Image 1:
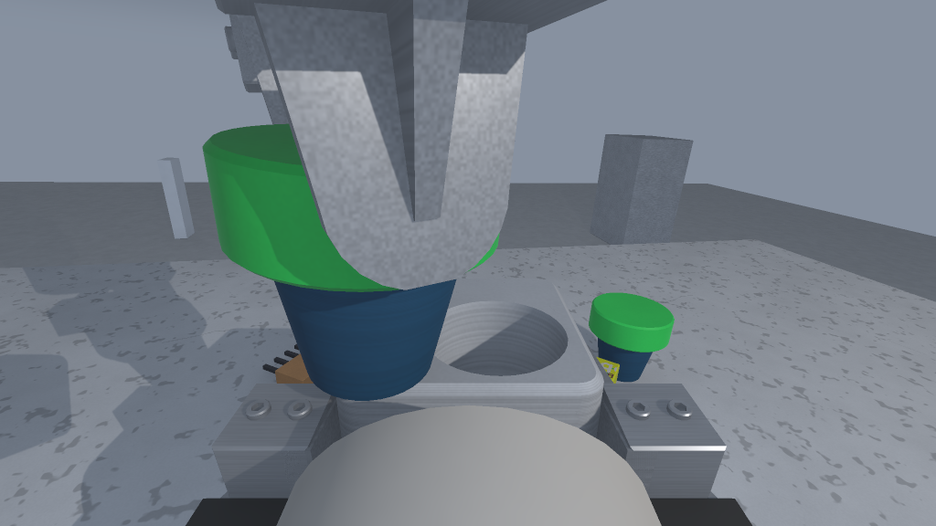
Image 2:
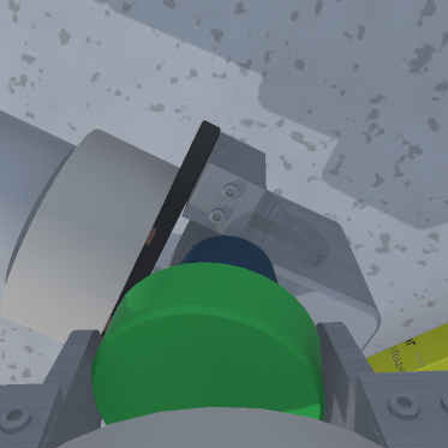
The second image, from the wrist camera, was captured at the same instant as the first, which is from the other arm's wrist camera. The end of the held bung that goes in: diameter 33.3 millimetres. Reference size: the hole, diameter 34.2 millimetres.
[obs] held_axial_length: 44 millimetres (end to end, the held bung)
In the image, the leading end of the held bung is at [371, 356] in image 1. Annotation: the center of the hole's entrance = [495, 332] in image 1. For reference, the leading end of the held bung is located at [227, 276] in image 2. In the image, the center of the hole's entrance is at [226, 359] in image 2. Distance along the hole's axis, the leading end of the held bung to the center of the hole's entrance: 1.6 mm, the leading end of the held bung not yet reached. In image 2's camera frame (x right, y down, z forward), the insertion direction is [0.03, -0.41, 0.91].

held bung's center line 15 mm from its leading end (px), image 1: [370, 294]
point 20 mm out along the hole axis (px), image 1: [497, 254]
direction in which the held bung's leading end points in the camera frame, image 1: [-0.09, 0.91, 0.40]
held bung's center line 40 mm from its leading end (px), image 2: [206, 389]
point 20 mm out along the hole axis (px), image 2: [225, 411]
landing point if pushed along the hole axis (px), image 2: [227, 273]
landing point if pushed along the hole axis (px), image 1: [372, 362]

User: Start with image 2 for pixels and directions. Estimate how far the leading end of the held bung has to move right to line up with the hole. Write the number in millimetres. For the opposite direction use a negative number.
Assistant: 0

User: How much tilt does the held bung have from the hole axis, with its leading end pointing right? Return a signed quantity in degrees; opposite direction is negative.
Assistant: +6

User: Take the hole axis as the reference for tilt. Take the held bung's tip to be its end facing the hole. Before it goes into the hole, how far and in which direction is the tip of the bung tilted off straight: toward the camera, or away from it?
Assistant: 3° toward the camera

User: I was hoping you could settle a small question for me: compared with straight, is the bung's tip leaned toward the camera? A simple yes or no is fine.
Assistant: Yes

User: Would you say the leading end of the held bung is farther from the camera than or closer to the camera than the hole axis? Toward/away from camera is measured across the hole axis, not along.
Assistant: closer

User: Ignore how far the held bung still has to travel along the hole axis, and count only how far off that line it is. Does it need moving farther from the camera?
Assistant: Yes.

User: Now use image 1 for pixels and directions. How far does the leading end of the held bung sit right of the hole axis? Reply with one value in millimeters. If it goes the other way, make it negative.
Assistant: -28

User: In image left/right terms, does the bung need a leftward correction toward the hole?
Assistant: No
